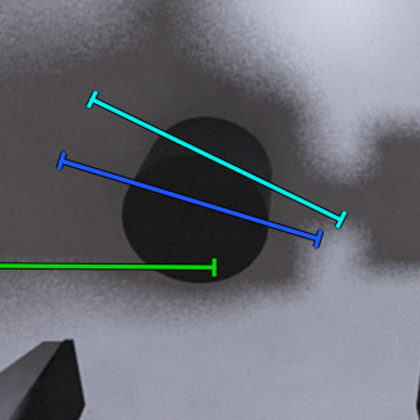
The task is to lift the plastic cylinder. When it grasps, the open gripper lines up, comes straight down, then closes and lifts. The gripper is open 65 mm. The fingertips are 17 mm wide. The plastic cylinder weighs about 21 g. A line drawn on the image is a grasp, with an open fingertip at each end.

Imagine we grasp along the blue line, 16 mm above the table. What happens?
It's held firmly, and lifts cleanly.
